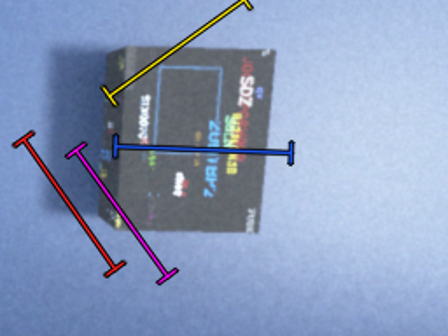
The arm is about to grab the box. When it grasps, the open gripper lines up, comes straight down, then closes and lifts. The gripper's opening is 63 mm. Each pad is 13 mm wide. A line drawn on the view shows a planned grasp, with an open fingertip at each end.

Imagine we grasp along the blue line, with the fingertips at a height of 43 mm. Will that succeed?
No.
